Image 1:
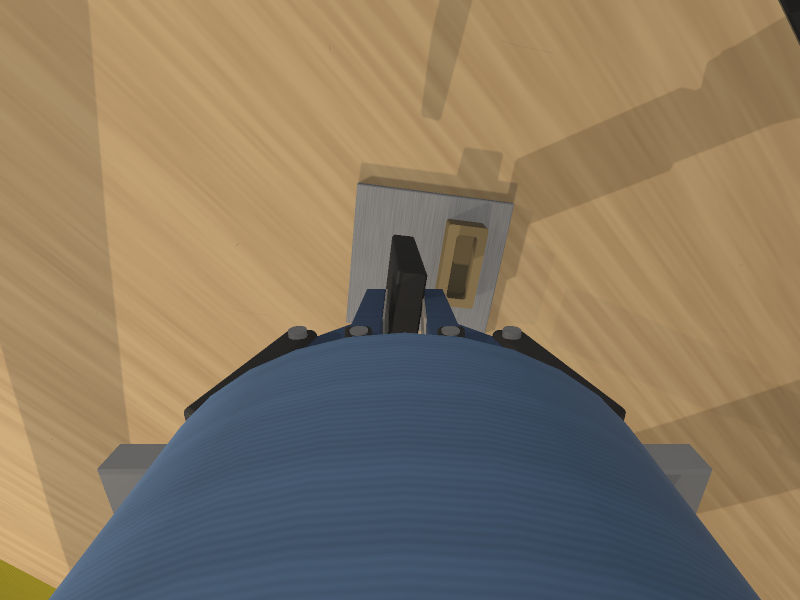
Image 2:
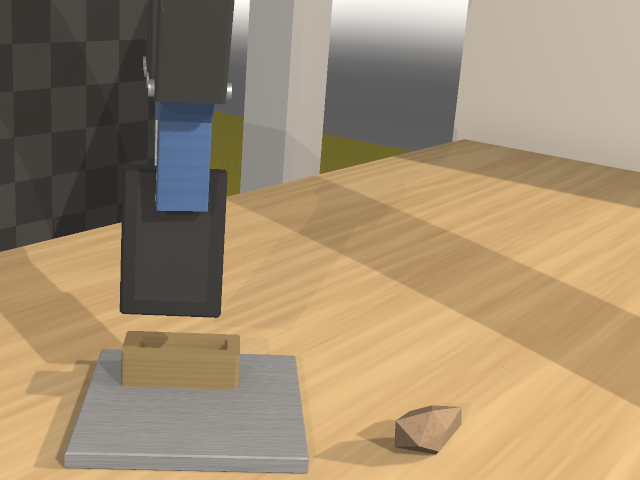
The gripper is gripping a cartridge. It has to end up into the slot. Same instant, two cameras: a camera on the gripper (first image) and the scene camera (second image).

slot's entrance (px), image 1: [461, 268]
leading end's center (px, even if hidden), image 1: [398, 271]
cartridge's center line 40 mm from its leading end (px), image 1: [405, 310]
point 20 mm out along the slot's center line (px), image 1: [467, 282]
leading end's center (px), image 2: [171, 312]
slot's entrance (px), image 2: [182, 343]
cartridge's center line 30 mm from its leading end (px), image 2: [174, 219]
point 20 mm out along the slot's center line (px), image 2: [184, 290]
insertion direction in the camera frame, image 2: [-0.07, 0.96, 0.29]
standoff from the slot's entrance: 24 mm
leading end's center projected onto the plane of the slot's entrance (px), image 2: [169, 380]
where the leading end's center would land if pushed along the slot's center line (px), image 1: [399, 255]

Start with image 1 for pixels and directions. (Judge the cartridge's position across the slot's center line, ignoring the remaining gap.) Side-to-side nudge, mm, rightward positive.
28 mm

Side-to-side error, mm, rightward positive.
-28 mm

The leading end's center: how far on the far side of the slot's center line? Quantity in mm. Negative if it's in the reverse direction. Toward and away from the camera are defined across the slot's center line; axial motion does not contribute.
-12

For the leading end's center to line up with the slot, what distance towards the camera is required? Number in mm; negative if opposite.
-12

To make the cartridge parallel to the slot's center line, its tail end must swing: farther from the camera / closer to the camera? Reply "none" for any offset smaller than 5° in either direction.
none

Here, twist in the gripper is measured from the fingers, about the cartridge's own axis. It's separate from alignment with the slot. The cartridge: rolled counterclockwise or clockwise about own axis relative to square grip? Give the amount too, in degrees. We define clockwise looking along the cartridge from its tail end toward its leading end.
clockwise, 7°

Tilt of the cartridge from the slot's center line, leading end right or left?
left

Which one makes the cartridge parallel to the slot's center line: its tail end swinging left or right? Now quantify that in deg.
left, 4°

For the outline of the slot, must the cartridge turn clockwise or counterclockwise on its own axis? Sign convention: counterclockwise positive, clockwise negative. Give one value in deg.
0
